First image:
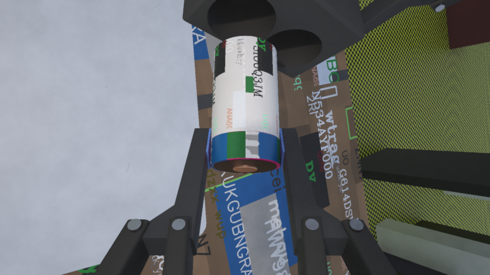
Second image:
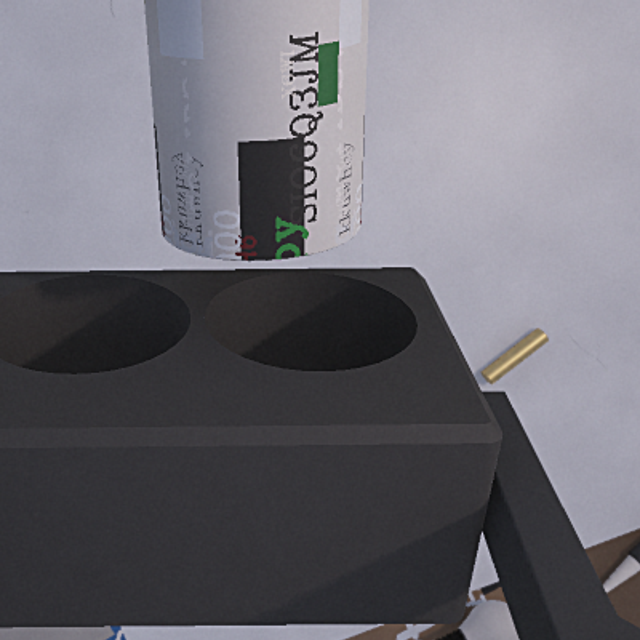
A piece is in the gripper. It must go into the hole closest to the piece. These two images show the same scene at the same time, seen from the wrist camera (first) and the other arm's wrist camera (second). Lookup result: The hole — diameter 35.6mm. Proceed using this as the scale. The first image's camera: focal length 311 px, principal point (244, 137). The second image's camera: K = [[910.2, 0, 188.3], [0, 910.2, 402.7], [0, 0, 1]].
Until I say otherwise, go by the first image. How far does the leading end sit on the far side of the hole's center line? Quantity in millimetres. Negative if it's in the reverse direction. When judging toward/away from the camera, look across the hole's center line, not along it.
11
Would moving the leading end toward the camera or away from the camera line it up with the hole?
Toward
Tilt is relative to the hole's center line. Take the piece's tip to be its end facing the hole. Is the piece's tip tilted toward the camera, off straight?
Yes.
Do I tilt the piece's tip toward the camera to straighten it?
No.
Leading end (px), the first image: (245, 54)
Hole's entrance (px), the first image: (241, 20)
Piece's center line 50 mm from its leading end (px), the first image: (245, 144)
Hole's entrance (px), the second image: (309, 317)
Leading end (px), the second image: (260, 226)
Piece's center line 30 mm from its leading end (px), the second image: (256, 35)
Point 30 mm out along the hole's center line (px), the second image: (321, 140)
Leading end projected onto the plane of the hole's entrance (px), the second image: (258, 299)
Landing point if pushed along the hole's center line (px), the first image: (245, 34)
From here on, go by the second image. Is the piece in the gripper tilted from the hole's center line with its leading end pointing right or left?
Right
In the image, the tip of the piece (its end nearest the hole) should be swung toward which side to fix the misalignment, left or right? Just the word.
left
